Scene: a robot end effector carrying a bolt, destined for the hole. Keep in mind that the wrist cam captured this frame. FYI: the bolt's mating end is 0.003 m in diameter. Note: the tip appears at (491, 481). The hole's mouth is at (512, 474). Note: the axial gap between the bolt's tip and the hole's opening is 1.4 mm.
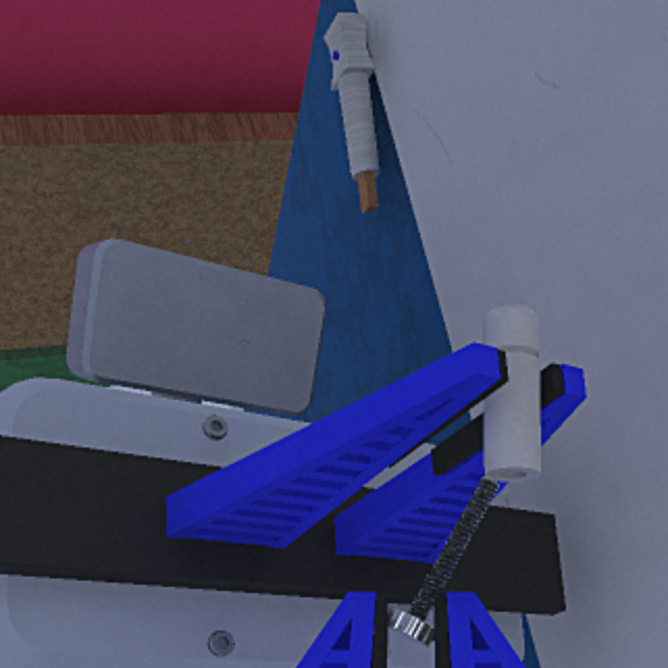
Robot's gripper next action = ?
Swing the bolt's tail end 29° to the right and 3° away from the viewer, pivoting on its tip. Move the bolt 3 mm to the right and 2 mm away from the viewer. Then push it straight in.
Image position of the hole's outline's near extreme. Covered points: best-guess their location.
(512, 471)
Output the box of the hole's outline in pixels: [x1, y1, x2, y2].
[498, 471, 526, 478]
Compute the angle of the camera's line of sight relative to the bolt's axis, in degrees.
75°
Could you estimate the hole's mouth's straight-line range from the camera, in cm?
14.2 cm
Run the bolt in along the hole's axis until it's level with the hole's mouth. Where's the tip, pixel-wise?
(491, 471)
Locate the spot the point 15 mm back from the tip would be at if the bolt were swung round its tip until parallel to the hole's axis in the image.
(492, 587)
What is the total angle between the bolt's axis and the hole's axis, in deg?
29°
